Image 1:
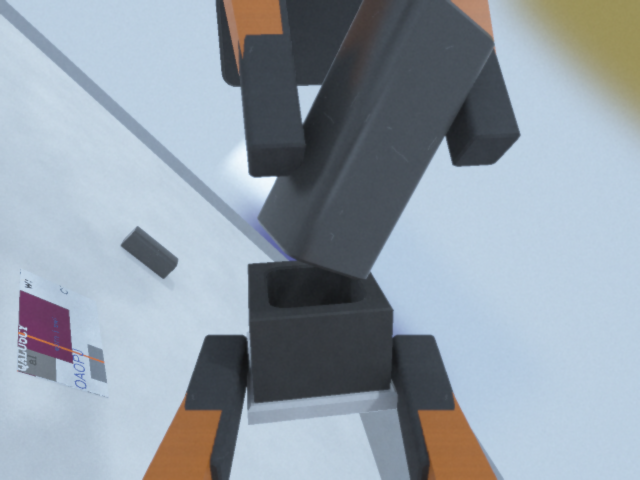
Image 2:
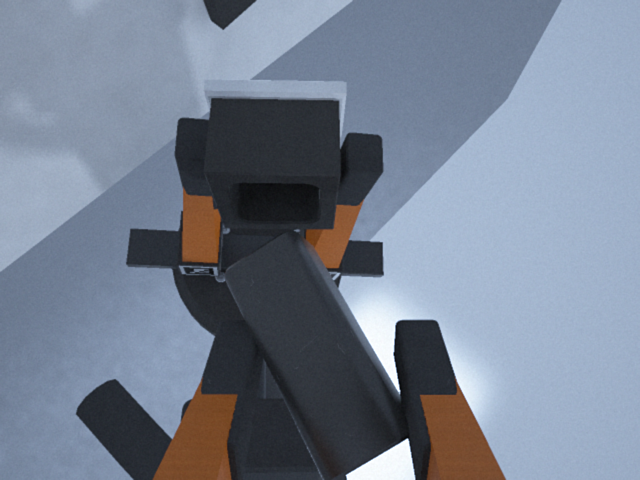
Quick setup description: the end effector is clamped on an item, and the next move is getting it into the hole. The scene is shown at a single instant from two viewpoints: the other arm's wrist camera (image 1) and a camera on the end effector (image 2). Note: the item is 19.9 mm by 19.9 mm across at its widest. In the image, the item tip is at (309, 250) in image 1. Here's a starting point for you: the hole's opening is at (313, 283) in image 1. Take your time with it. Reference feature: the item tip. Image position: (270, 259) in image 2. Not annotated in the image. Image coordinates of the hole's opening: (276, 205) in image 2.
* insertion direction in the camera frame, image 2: [0.00, -0.92, 0.38]
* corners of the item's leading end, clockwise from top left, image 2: (221, 271), (289, 227), (312, 248), (253, 286)
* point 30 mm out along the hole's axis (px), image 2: (270, 331)
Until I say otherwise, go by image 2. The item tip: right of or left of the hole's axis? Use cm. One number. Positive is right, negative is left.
-0.09
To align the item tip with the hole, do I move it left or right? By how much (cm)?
0.09 cm right
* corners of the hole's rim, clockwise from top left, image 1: (265, 268), (348, 262), (368, 300), (269, 308)
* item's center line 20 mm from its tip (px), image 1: (356, 159)
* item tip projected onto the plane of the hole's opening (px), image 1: (310, 298)
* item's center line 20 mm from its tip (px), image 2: (308, 331)
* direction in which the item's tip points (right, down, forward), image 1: [-0.45, 0.87, 0.20]
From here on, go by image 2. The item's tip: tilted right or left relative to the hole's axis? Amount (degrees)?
28° left
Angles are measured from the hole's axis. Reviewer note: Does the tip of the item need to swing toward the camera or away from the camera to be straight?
The tip needs to swing 5° toward the camera.
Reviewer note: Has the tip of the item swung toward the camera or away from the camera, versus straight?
The tip has swung 5° away from the camera.
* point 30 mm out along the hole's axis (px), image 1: (310, 147)
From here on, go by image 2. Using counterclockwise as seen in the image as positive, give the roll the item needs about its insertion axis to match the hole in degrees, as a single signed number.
-19
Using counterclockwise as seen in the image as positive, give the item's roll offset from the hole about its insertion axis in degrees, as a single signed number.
19
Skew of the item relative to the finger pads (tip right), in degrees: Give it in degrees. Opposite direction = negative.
-29
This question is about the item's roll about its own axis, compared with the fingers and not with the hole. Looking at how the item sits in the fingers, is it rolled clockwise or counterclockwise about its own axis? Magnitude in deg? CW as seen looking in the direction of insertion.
17° counterclockwise
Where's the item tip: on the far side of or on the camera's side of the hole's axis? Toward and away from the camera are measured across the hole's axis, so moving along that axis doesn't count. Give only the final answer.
far side
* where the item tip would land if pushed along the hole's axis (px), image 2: (271, 218)
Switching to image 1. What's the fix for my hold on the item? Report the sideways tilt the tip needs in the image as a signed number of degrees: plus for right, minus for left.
28°
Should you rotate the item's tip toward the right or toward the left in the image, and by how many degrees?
Toward the right, 28°
